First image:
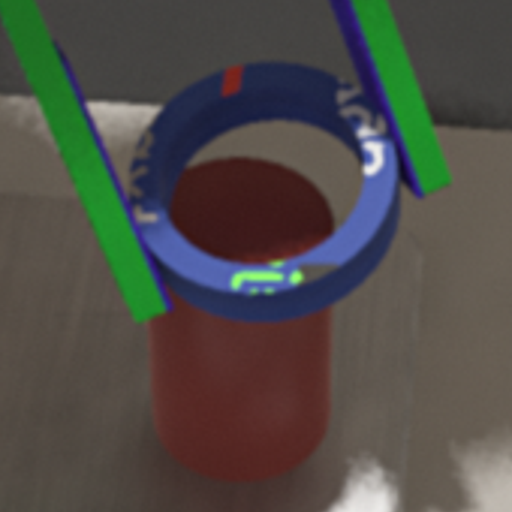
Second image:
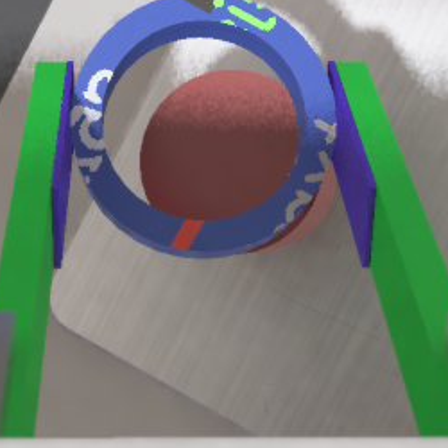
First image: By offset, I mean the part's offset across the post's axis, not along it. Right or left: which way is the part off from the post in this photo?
It's off to the right.
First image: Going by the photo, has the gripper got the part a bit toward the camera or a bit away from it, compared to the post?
A bit toward the camera, 2 mm.
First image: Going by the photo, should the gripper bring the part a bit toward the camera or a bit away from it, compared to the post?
A bit away from the camera, 2 mm.
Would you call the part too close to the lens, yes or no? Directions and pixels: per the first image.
Yes
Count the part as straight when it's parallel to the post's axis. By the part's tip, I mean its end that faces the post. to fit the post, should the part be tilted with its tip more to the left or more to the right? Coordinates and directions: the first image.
left
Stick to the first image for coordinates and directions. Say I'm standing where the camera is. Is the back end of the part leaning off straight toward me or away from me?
Toward
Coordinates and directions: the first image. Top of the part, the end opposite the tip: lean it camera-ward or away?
Away
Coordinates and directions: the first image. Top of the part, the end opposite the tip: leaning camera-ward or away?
Camera-ward
